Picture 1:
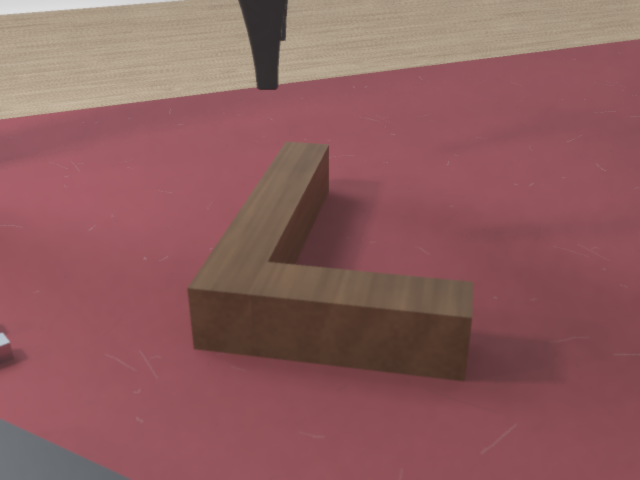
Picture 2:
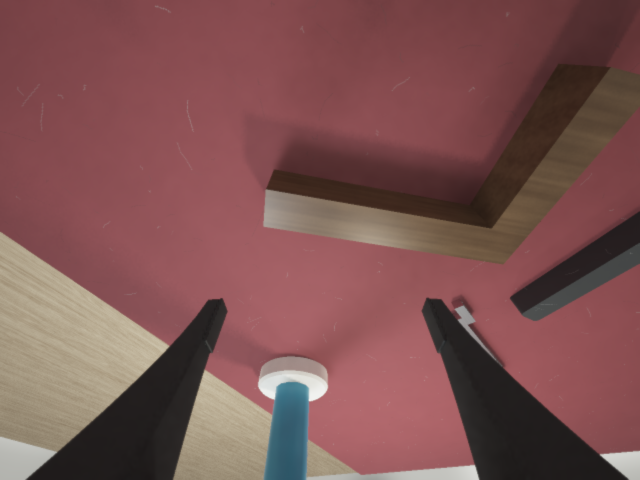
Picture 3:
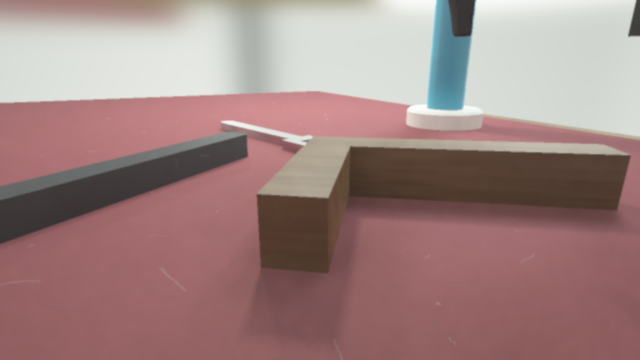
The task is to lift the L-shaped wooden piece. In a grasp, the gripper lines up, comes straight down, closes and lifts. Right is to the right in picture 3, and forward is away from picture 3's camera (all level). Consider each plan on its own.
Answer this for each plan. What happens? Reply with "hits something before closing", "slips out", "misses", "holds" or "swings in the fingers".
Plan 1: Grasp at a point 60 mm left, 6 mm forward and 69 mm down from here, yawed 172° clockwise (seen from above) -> hits something before closing
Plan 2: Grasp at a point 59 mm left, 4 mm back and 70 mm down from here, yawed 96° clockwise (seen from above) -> holds
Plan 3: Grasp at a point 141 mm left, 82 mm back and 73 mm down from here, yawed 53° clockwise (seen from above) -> slips out
